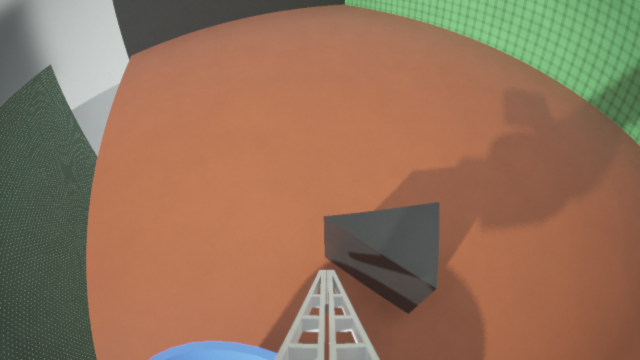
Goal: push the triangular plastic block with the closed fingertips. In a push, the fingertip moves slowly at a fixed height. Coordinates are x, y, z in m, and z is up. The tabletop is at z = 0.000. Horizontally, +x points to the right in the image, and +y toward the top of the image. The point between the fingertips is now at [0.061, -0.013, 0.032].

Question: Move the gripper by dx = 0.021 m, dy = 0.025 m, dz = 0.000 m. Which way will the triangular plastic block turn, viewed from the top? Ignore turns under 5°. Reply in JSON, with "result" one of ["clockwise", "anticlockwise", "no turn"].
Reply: {"result": "clockwise"}
